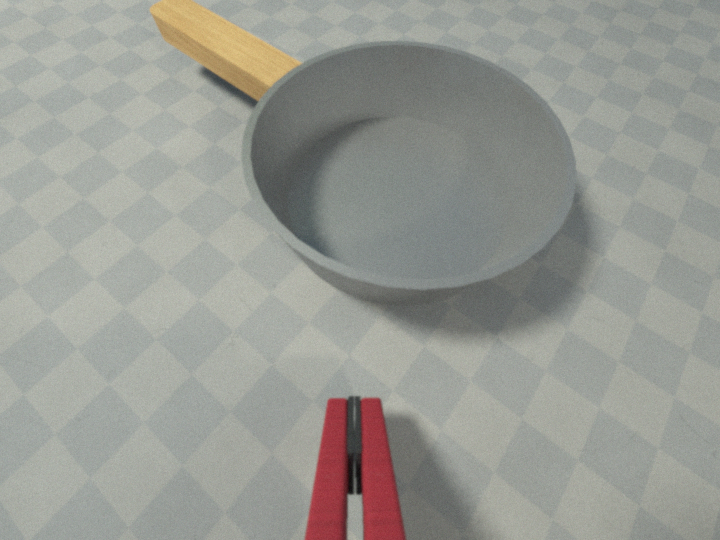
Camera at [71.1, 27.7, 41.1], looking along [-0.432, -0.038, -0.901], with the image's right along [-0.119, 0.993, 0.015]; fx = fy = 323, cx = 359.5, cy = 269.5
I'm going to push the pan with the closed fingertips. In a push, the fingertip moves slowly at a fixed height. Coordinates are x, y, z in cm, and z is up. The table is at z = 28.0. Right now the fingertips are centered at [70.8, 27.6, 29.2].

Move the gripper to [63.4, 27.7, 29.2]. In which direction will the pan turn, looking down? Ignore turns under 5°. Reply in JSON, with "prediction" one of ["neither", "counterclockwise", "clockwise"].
{"prediction": "neither"}

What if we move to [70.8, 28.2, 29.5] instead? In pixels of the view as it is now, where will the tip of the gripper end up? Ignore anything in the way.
[370, 417]
